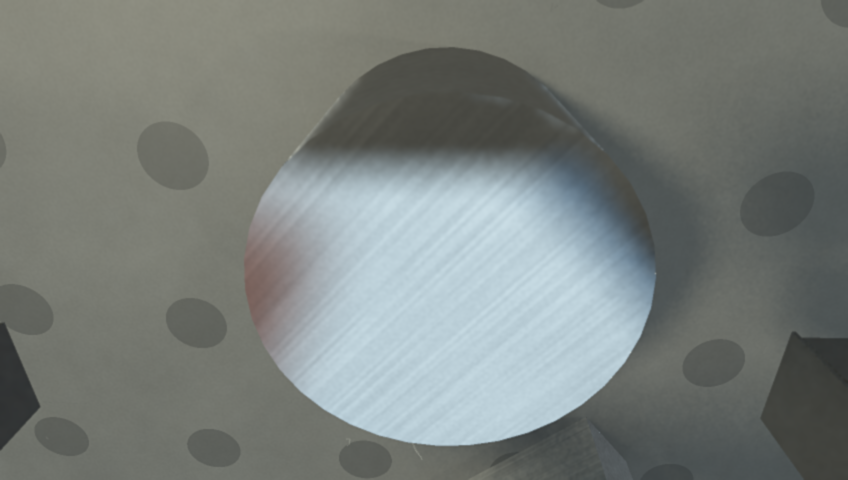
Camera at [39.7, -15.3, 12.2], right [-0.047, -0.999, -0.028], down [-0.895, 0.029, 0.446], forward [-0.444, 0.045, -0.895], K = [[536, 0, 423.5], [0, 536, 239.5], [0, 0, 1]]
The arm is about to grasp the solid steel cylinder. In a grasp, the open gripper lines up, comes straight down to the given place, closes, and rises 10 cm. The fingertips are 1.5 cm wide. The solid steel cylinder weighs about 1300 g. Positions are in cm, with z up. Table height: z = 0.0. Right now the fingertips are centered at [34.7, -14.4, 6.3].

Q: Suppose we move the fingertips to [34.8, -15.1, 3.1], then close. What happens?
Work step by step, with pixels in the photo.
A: Open fingertips: [171, 256] and [720, 260]
Their height above the table: 3.1 cm
Way in: clear.
The fingers overlap it by 1.8 cm from their tips.
Width at the pads: 6.4 cm
Once gripped, the pads press on it head-on.
Weight: about 1300 g
Center of mass: [445, 233], 0.3 cm horizontally from the middle of where it's gripped
The pads can hold that.
Answer: It's held firmly, and lifts cleanly.
